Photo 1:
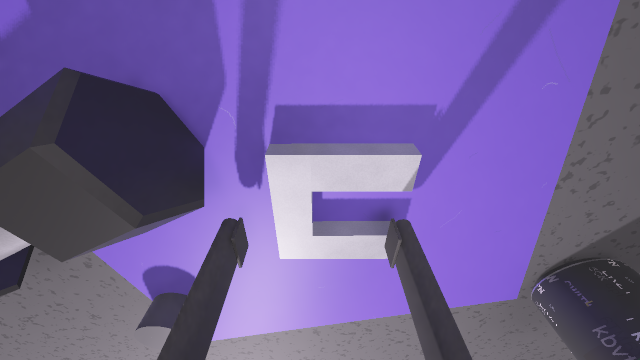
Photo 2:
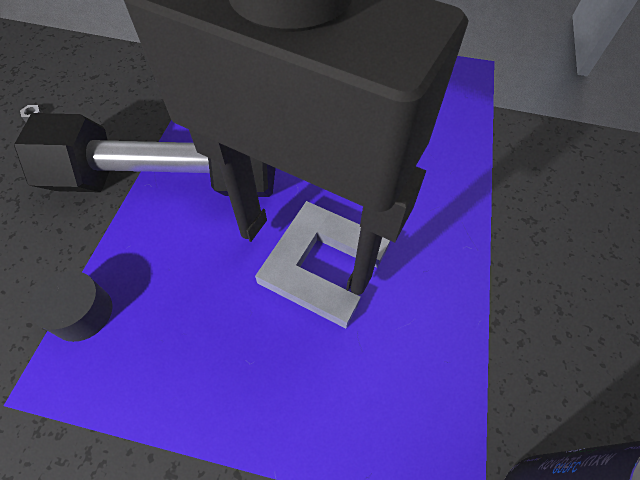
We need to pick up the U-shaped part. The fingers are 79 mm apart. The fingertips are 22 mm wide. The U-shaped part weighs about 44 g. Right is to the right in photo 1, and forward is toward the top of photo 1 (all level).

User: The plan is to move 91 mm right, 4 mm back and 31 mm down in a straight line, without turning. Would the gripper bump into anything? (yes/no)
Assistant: yes
